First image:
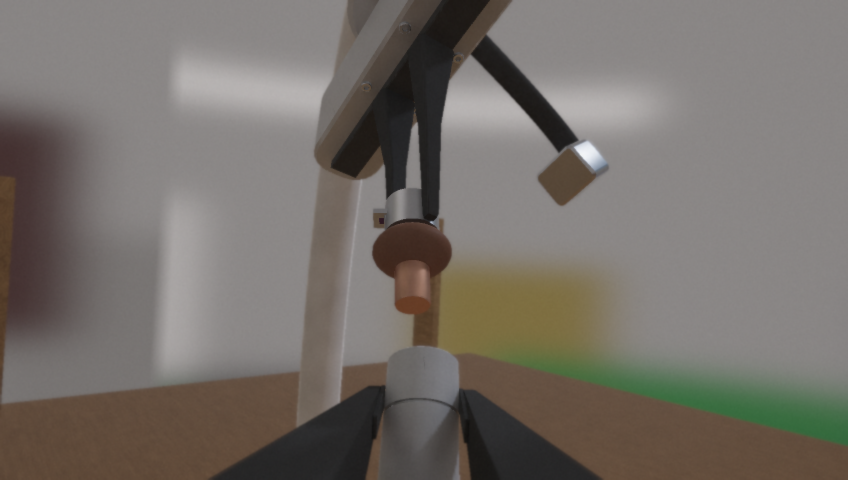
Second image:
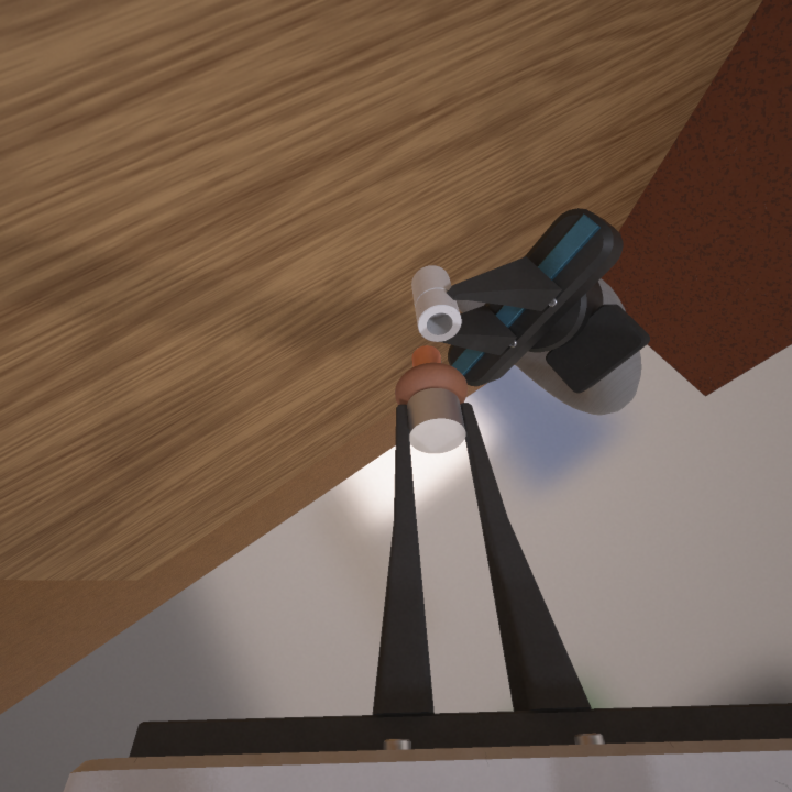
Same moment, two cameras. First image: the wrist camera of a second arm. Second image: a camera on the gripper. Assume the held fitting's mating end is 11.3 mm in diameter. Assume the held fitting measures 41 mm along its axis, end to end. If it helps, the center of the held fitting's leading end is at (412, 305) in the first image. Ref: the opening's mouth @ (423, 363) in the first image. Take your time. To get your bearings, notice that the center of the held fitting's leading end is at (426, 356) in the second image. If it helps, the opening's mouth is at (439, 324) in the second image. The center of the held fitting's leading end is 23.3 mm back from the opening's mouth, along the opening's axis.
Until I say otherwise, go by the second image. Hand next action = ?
Tilt the held fitting's tail end 4° towards the camera, pivoting on its tip. Shift the held fitting 8 mm right and 2 mm away from the camera. Then push it straight in.
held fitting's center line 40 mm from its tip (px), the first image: (411, 208)
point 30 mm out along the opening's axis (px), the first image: (426, 274)
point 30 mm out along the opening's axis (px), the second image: (449, 366)
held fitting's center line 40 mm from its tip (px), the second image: (437, 434)
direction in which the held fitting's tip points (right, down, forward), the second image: [-0.02, -0.72, 0.69]
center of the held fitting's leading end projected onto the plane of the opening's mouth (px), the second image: (420, 324)
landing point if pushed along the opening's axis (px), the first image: (408, 375)

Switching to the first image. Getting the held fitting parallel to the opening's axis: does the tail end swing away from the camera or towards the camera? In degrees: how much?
away, 2°

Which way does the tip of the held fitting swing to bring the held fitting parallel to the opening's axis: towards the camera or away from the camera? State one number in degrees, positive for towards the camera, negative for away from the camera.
2

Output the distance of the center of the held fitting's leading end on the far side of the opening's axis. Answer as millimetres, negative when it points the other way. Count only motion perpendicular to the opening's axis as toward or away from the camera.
7

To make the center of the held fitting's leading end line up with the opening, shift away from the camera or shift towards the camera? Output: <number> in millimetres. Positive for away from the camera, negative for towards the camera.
-7
